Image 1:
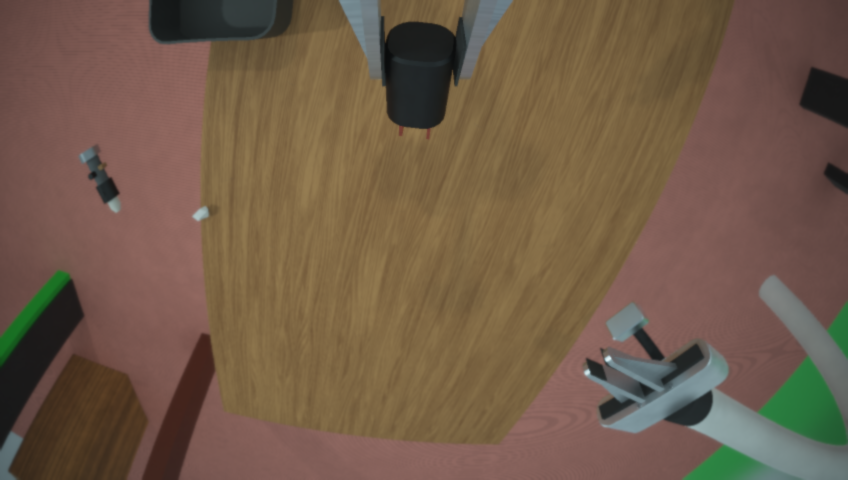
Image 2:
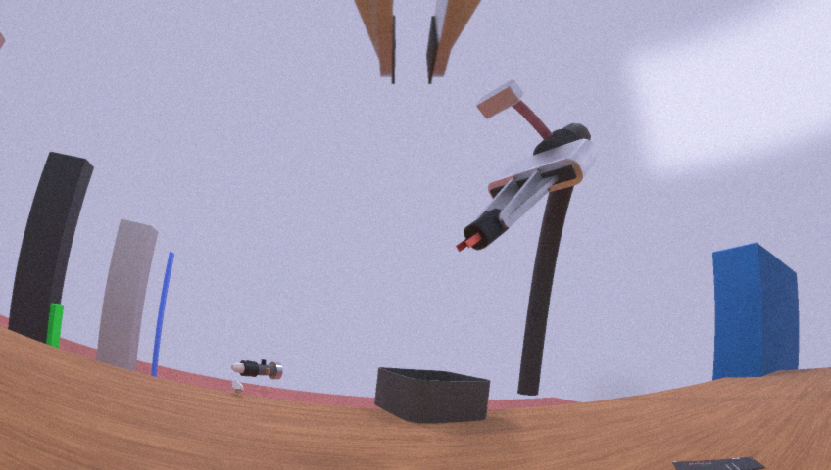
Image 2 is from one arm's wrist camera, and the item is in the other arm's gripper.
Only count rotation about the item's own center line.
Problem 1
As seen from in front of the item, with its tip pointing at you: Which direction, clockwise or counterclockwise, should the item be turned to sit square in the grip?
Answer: clockwise
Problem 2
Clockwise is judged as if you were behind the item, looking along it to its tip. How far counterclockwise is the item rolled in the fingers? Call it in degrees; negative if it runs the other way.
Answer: -9
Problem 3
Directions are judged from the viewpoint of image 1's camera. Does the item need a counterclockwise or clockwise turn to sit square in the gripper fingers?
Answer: counterclockwise
